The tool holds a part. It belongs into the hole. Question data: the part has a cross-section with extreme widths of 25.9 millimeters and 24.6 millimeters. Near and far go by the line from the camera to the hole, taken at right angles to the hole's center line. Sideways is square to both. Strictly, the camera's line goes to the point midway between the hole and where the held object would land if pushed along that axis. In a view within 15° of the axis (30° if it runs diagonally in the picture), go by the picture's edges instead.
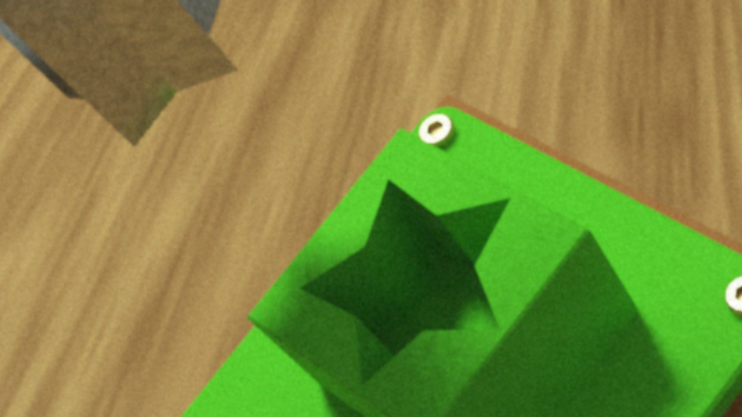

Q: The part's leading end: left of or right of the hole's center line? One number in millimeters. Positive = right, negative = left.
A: -5.9

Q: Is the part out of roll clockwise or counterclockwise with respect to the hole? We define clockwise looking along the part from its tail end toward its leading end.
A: counterclockwise

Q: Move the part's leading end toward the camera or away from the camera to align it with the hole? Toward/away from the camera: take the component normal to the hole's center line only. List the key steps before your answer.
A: Leading end at (160, 59), hole at (410, 274)
Gap along the axis ≈ 32.1 mm
Pushed straight in, it lands at (282, 193)
Its miss has a component of 144.6 px away from the camera
Scale that way ≈ 5.37 px/mm
Offset = 144.6 / 5.37 = 26.9 mm
So: toward

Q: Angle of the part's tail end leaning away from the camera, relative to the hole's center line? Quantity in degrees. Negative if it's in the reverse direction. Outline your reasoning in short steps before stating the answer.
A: Leading end at (160, 59)
10 mm back along its center line: (113, 9)
If it were straight, that would be at (114, 9)
The difference has a component of 0.9 px away from the camera
At about 5.2 px/mm, that's 0.9 / 5.2 = 0.2 mm
Its tail end leans asin(0.2 / 10) = 1° that way, so its leading end points toward the camera
So: 1

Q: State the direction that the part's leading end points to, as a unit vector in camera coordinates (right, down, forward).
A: [0.38, 0.43, 0.82]

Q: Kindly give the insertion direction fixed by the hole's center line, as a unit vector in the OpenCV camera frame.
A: [0.36, 0.43, 0.83]

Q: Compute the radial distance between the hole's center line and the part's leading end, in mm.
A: 27.6 mm
